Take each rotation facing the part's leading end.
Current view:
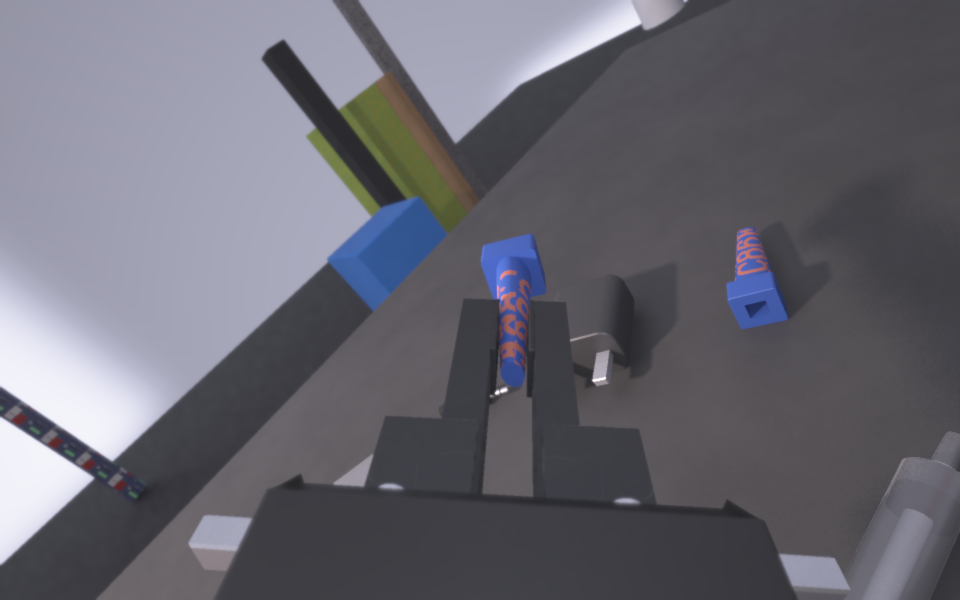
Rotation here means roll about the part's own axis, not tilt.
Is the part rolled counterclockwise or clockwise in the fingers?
Clockwise

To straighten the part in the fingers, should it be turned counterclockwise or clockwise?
Counterclockwise
